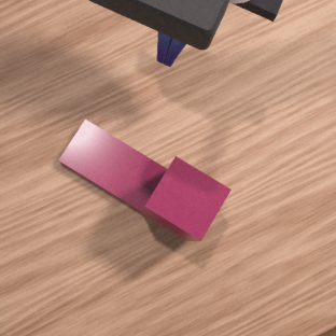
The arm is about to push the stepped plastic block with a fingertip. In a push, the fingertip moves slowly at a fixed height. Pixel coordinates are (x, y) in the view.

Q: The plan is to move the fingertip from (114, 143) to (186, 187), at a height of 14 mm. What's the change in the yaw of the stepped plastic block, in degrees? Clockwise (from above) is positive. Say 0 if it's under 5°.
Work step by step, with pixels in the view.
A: In the view, it goes mostly right.
The center of mass is at (166, 193).
The push's line passes above the center of mass.
Pushing right, above the center of mass, turns it clockwise.
Answer: 28
